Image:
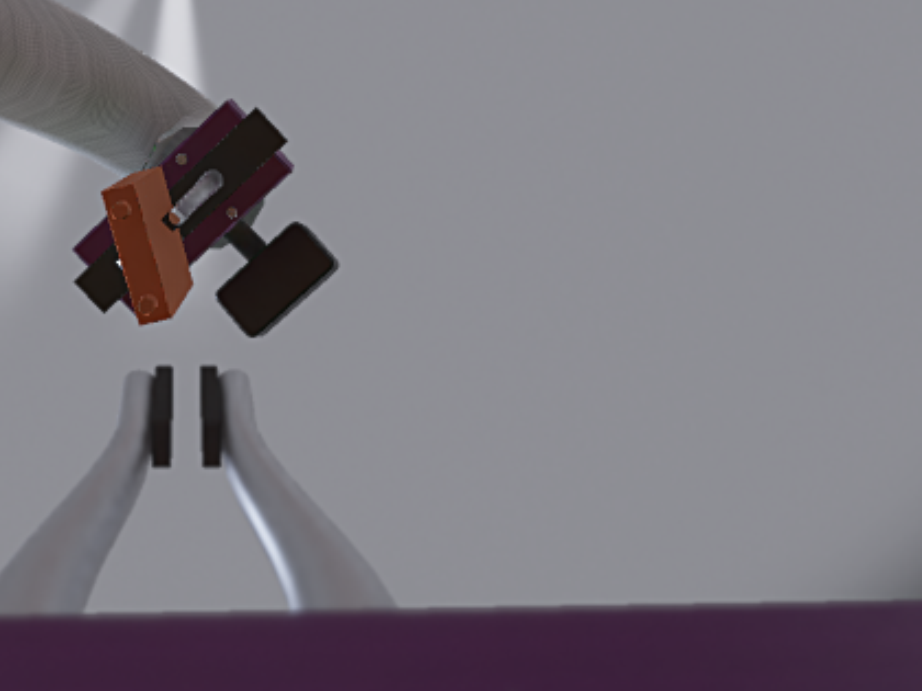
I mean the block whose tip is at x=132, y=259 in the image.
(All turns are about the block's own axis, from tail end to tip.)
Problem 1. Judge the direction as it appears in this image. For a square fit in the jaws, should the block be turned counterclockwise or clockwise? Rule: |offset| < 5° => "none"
Counterclockwise

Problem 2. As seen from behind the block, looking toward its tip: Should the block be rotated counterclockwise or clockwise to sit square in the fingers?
Clockwise

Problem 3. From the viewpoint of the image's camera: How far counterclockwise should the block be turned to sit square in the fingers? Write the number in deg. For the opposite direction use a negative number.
29
